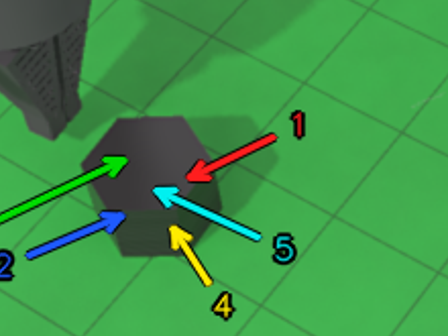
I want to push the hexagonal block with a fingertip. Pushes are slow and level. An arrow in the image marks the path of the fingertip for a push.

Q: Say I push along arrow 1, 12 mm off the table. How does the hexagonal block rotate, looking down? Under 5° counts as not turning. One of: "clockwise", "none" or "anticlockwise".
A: none
